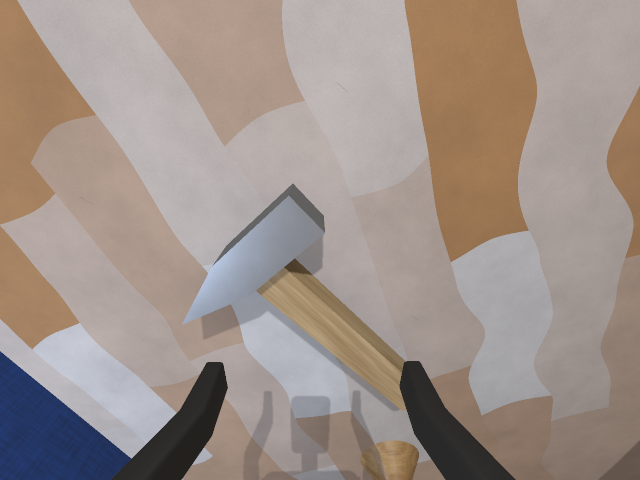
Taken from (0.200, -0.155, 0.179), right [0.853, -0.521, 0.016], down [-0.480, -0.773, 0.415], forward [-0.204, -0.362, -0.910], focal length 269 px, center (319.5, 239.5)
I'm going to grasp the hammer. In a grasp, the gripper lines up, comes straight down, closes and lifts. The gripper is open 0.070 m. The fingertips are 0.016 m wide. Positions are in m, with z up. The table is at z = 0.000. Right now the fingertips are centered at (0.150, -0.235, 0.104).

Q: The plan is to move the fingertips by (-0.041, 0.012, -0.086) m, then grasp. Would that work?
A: No

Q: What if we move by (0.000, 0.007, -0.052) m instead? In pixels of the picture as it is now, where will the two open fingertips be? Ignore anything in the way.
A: (245, 287) and (369, 287)

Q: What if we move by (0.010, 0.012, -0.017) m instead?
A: (236, 317) and (399, 316)
